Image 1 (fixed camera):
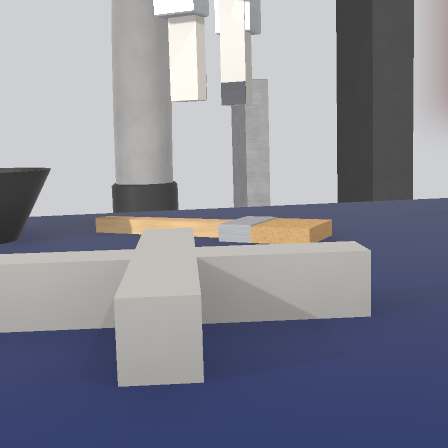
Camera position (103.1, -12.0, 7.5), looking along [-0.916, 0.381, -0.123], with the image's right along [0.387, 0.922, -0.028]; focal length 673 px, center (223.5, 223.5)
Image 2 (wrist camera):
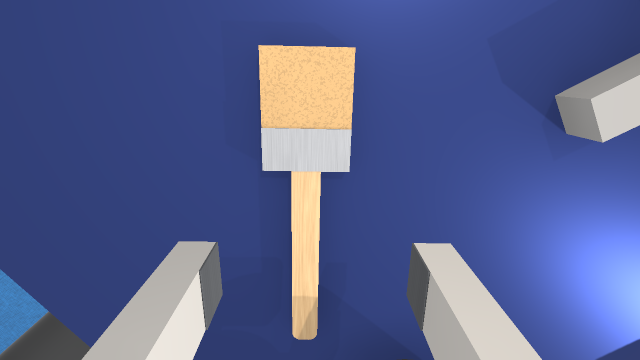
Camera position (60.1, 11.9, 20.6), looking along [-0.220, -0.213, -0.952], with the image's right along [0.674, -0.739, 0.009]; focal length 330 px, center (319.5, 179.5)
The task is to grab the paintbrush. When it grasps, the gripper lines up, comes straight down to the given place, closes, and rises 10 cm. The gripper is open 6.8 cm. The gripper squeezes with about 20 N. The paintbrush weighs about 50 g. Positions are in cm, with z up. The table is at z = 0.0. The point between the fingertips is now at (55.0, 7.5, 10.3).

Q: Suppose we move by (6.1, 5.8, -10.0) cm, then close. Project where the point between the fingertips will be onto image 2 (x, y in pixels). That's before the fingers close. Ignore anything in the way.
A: (311, 42)

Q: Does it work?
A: Yes
